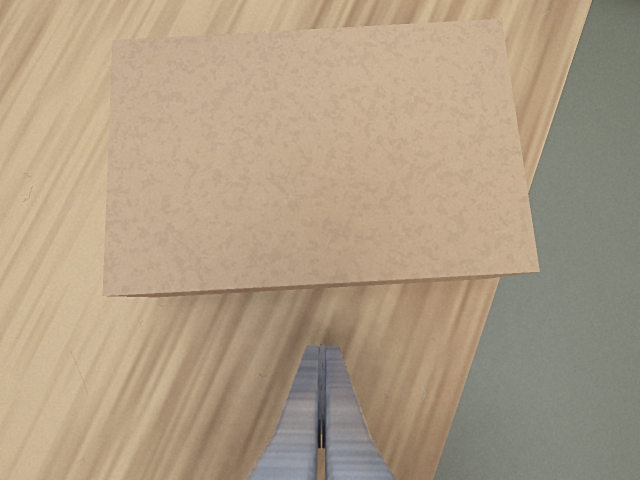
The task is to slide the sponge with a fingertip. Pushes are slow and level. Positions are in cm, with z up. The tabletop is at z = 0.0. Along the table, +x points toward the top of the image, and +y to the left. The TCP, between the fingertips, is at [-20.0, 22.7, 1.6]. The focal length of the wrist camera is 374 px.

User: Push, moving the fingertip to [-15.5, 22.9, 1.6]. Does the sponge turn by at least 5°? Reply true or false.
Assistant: false
